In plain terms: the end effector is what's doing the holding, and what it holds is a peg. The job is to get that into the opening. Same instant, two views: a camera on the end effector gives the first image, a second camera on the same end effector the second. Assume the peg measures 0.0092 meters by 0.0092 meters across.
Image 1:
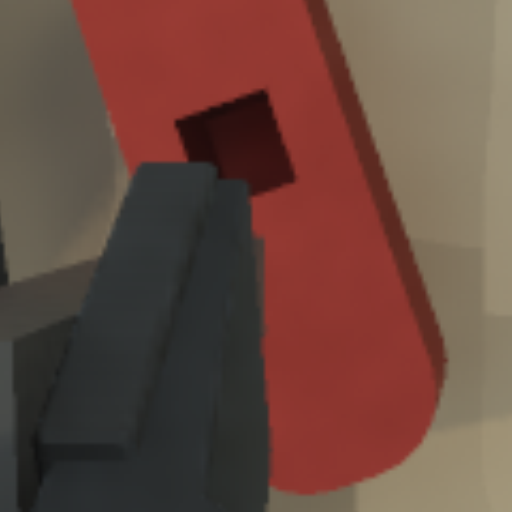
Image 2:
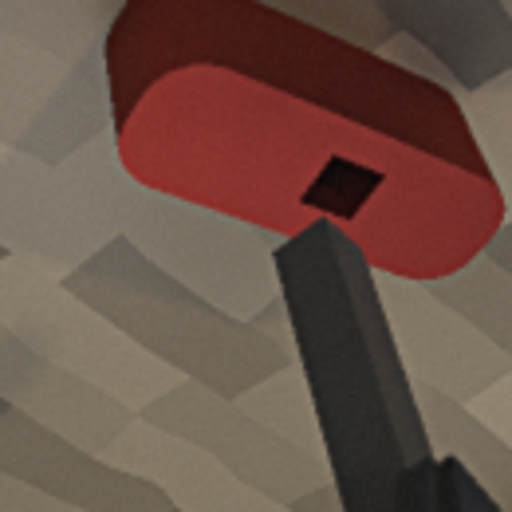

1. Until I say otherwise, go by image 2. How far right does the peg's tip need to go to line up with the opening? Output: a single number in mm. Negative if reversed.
6.4
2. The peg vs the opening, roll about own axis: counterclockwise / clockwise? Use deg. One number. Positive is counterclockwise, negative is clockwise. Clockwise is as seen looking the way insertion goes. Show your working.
Across its leading end, its midline runs from [292, 269] to [343, 232]
Matched to the opening, that would run from [300, 273] to [335, 227]
So it's rolled about 19° clockwise
Final answer: -19
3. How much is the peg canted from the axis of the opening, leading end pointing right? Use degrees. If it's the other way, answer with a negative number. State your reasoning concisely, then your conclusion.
Leading end at [317, 250]
30 mm back along its center line: [367, 409]
If it were straight, that would be at [367, 409]
The difference has a component of 0.0 px left
At about 8.05 px/mm, that's 0.0 / 8.05 = 0.0 mm
Its tail end leans asin(0.0 / 30) = 0° that way
Final answer: 0
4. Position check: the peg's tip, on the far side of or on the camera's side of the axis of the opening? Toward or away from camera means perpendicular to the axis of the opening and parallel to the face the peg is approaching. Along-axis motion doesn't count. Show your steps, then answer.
Leading end at [317, 250], opening at [342, 188]
Gap along the axis ≈ 23.1 mm
Pushed straight in, it lands at [287, 151]
Its miss has a component of 51.9 px towards the camera
Scale that way ≈ 4.9 px/mm
Offset = 51.9 / 4.9 = 10.6 mm
Final answer: camera's side
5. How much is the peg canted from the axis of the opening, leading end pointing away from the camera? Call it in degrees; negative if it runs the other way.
0
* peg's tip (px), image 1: [216, 285]
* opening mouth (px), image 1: [235, 150]
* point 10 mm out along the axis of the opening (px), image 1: [220, 152]
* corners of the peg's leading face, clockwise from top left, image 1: [167, 236], [264, 236], [265, 334], [168, 334]
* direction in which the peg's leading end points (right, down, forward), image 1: [-0.03, -0.02, 1.00]
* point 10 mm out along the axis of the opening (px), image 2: [356, 228]
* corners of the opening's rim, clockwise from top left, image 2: [333, 153], [386, 175], [350, 221], [297, 201]
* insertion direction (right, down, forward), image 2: [-0.26, -0.76, 0.60]
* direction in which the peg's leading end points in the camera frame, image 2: [-0.26, -0.76, 0.60]
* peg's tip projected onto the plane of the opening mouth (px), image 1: [251, 267]
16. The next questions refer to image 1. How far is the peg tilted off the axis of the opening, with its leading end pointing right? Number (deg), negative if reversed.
0
